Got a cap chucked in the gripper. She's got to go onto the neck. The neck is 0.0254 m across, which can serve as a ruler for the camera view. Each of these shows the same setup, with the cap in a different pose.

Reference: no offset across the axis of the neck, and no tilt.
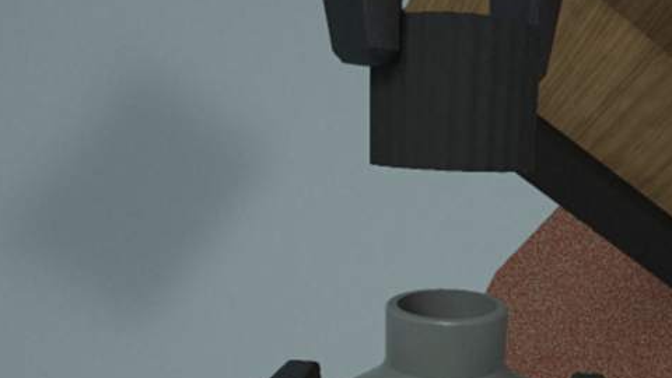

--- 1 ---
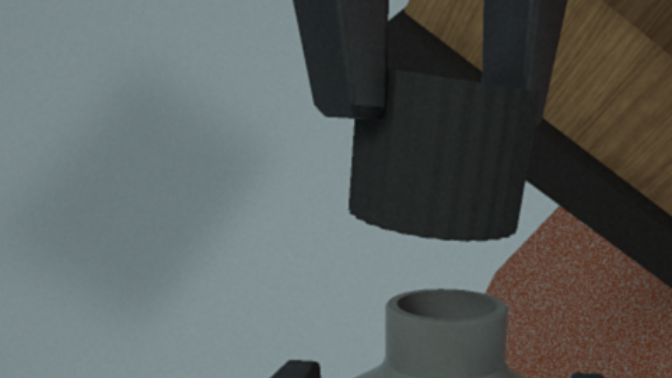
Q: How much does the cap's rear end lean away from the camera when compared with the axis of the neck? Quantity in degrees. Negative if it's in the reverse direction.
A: -5
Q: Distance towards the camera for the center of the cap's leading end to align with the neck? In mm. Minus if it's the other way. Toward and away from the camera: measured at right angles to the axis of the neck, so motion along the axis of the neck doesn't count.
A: -7
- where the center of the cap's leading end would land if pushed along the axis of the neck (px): x=431, y=312

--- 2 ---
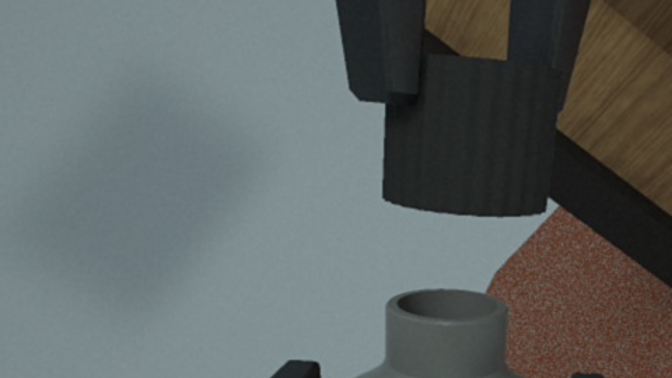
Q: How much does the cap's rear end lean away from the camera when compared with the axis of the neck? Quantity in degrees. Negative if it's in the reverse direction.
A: -2
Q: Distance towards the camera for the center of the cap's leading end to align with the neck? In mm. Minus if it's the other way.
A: -3
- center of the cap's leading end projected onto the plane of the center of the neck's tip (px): x=460, y=308

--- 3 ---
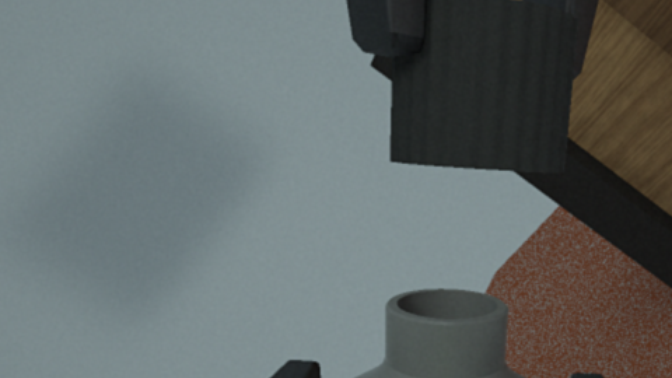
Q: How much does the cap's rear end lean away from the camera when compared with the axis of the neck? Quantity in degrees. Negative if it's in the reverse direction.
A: 1
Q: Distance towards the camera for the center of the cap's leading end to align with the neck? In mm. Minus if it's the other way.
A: -8
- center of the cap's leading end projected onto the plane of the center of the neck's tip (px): x=470, y=315

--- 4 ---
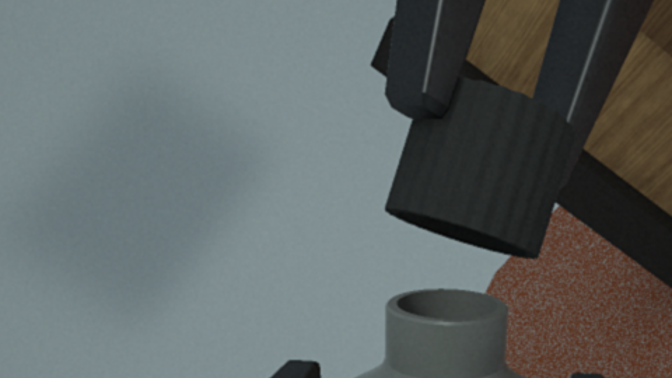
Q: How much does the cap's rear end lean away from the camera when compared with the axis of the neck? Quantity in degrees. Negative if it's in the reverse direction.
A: 15
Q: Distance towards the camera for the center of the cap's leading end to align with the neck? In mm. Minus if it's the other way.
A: -2
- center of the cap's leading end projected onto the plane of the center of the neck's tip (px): x=458, y=307

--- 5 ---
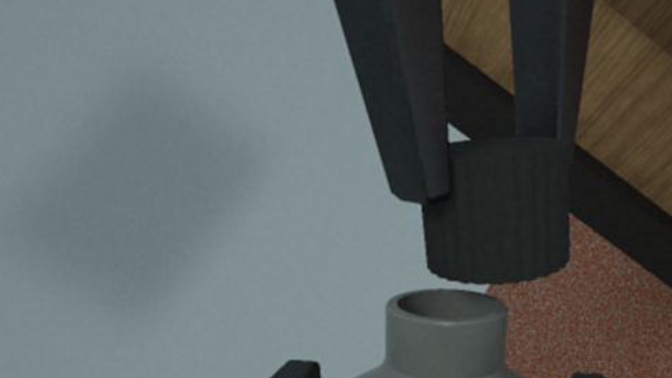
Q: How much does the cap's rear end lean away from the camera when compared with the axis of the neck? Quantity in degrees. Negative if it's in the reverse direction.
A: -6
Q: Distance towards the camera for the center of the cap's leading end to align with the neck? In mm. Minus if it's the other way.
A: 11
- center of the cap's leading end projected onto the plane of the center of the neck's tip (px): x=496, y=292

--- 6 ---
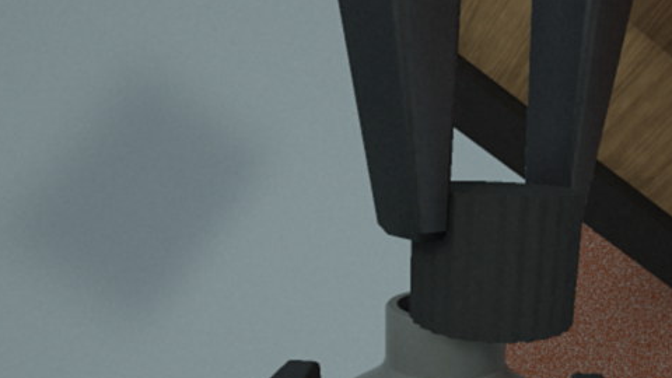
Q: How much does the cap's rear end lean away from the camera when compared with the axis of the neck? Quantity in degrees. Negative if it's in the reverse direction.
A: 0
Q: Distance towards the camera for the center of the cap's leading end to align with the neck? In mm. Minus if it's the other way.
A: -8
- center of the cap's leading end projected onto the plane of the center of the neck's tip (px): x=491, y=316

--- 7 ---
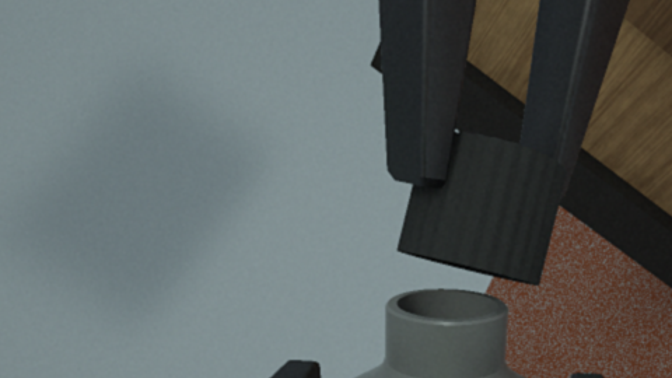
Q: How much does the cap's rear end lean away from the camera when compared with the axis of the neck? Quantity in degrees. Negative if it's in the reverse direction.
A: 14
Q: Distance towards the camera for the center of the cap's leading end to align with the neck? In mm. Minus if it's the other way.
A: 7
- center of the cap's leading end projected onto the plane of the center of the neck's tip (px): x=466, y=295
